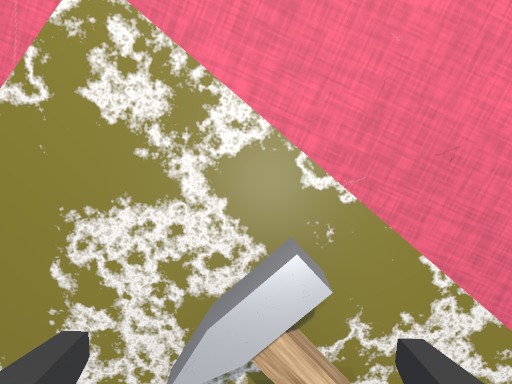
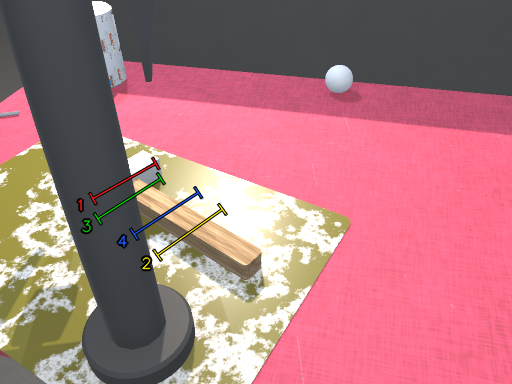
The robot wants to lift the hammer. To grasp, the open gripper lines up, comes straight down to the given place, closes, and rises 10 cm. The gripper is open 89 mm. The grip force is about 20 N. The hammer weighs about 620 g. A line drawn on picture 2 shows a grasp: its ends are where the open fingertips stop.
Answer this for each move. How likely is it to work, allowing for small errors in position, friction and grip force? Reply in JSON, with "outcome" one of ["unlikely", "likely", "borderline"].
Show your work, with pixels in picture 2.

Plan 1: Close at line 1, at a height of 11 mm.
Open fingertips: (92, 198) and (155, 163)
Way in: a finger hits the hammer at (88, 186).
Answer: {"outcome": "unlikely"}
